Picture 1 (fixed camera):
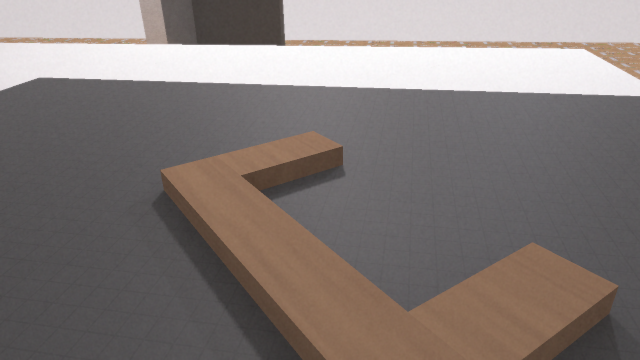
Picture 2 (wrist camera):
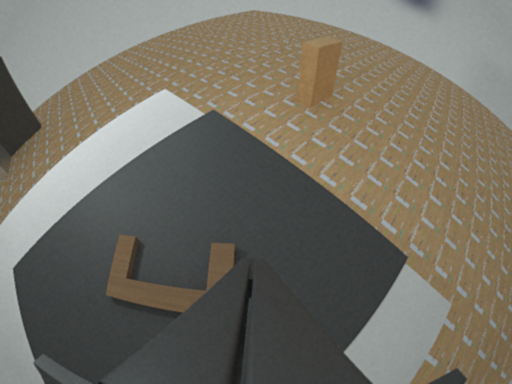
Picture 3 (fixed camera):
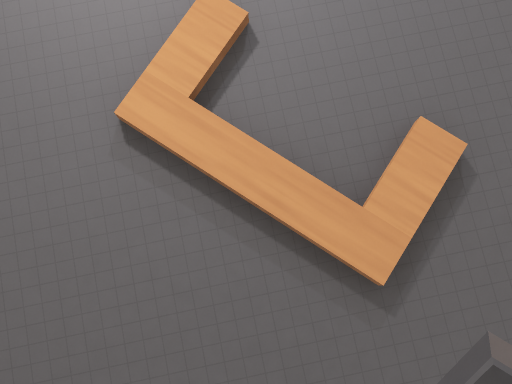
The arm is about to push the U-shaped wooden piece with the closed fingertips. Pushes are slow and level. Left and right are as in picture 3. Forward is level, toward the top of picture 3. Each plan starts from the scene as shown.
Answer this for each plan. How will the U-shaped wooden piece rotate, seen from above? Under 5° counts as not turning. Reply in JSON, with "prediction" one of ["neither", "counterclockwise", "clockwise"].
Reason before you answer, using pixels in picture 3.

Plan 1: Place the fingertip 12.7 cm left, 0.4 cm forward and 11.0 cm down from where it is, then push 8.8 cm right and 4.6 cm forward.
Center of mass: [277, 148]
Path: [219, 249] to [382, 164]
Looking along the push, its line passes 3.4 cm right of the center of mass.
Pushing on the right turns it counterclockwise.
Answer: {"prediction": "counterclockwise"}

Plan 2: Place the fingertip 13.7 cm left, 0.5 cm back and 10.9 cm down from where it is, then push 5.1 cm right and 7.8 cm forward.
Center of mass: [277, 148]
Path: [198, 267] to [294, 123]
The line of the push goes through the center of mass.
That leaves almost no lever to turn it.
Answer: {"prediction": "neither"}

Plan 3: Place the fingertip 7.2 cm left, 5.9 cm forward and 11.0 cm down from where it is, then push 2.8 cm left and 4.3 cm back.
Center of mass: [277, 148]
Path: [320, 148] to [269, 227]
Looking along the push, its line passes 1.9 cm left of the center of mass.
Pushing on the left turns it clockwise.
Answer: {"prediction": "clockwise"}

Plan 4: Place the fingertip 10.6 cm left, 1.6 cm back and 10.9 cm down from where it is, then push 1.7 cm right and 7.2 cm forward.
Center of mass: [277, 148]
Path: [259, 288] to [289, 153]
Looking along the push, its line passes 0.7 cm right of the center of mass.
Pushing on the right turns it counterclockwise.
Answer: {"prediction": "counterclockwise"}

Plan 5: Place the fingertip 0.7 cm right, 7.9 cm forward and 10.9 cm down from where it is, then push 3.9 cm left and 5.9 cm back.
Center of mass: [277, 148]
Path: [464, 112] to [399, 219]
Looking along the push, its line passes 7.5 cm left of the center of mass.
Pushing on the left turns it clockwise.
Answer: {"prediction": "clockwise"}

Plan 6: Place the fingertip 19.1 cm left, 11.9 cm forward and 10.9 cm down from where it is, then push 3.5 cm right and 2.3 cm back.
Center of mass: [277, 148]
Path: [107, 43] to [168, 82]
Looking along the push, its line passes 0.1 cm right of the center of mass.
That leaves almost no lever to turn it.
Answer: {"prediction": "neither"}

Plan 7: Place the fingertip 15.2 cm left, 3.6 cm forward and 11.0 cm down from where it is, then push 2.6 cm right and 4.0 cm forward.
Center of mass: [277, 148]
Path: [172, 189] to [221, 117]
Looking along the push, its line passes 3.5 cm left of the center of mass.
Pushing on the left turns it clockwise.
Answer: {"prediction": "clockwise"}

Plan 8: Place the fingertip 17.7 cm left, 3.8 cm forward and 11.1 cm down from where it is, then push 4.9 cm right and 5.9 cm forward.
Center of mass: [277, 148]
Path: [127, 186] to [220, 82]
Looking along the push, its line passes 4.9 cm left of the center of mass.
Pushing on the left turns it clockwise.
Answer: {"prediction": "clockwise"}
